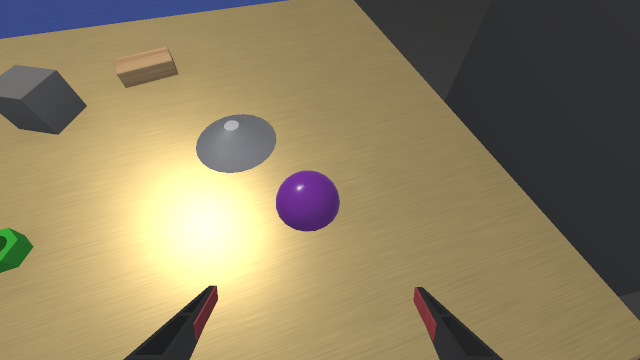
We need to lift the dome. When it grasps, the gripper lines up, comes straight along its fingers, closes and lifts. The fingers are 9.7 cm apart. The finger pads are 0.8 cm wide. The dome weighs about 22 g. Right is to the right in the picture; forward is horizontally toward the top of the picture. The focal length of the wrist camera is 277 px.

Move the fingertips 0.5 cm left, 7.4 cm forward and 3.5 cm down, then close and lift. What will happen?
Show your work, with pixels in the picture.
Open fingertips: (245, 199) and (374, 200)
Their height above the table: 1.7 cm
Way in: clear.
The fingers overlap it by 0.8 cm from their tips.
They meet a corner or a slope.
That's too steep for friction to hold.
Answer: It slips out of the fingers as they lift.

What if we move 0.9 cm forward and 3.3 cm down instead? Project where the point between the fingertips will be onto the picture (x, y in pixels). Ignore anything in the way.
(316, 290)

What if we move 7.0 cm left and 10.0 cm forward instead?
(216, 141)

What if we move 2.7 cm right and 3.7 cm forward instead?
(363, 224)

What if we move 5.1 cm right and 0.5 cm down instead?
(416, 295)

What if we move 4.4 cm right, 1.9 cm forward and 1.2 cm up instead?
(404, 247)
